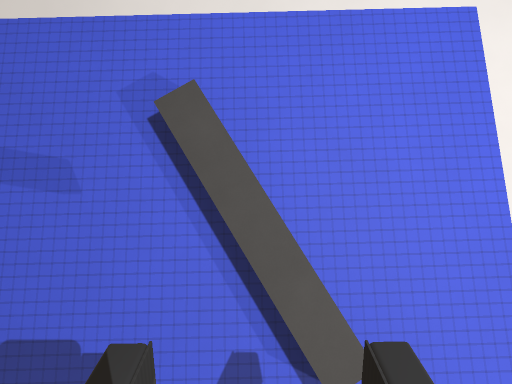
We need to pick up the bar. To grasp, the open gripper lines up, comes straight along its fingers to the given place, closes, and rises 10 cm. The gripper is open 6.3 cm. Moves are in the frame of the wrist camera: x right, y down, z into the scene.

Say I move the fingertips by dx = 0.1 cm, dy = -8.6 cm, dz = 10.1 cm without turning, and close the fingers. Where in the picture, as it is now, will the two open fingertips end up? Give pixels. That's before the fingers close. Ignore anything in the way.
(205, 138) and (311, 137)

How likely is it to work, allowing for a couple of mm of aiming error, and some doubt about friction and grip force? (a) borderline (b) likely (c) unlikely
c

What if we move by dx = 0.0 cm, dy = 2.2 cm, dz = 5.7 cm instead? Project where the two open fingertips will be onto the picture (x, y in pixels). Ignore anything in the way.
(190, 352) and (324, 351)

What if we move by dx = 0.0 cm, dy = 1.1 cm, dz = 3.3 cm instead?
(179, 353) and (336, 352)

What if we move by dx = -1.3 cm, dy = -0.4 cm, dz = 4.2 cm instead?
(153, 307) and (301, 306)

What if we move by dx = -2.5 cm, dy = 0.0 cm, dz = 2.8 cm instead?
(109, 331) and (274, 330)
